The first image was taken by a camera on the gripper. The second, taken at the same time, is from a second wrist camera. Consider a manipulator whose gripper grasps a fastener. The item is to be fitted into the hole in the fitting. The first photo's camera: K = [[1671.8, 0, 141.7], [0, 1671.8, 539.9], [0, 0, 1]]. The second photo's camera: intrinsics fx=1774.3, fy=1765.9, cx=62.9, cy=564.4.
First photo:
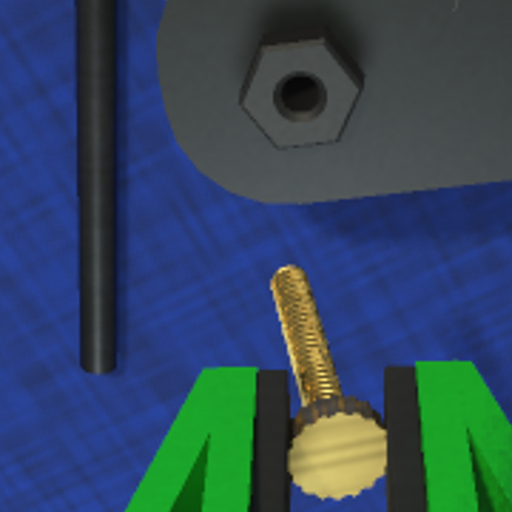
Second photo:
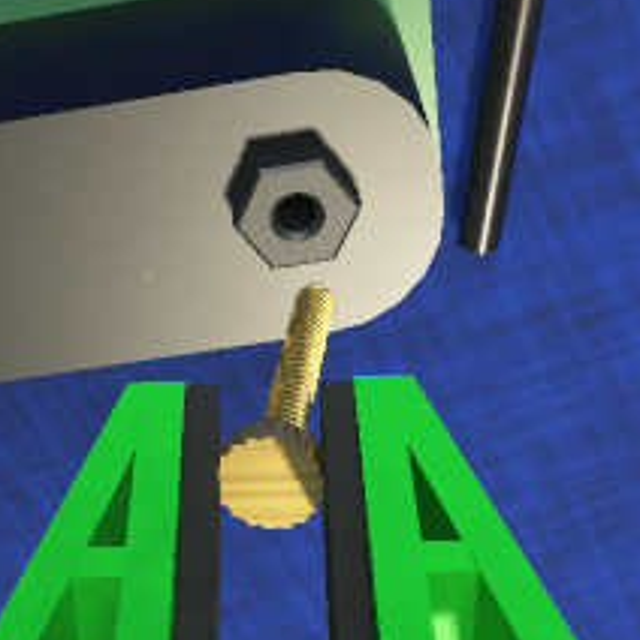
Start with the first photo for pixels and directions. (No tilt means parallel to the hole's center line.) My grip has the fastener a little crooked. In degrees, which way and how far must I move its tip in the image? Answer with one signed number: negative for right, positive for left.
-12°
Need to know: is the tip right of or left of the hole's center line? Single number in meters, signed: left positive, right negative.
-0.0011
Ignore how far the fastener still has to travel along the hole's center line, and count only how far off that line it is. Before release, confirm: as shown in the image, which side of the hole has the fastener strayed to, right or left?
Right
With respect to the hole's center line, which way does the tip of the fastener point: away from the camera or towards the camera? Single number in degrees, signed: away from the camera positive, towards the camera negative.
1
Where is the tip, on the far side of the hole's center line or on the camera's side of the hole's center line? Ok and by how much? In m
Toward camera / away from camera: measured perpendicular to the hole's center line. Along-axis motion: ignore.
0.0049 m to the far side
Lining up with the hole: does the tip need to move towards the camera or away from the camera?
towards
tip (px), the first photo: (289, 280)
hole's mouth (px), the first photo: (300, 97)
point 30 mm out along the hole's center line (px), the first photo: (276, 265)
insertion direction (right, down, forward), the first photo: [0.13, -0.62, 0.77]
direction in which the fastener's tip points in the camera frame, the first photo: [-0.07, -0.62, 0.78]
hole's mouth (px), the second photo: (297, 217)
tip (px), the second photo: (315, 300)
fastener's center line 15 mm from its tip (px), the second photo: (288, 408)
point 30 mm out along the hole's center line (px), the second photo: (328, 404)
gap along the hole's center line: 0.0234 m
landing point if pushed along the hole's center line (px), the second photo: (292, 164)
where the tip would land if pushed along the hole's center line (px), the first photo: (306, 150)
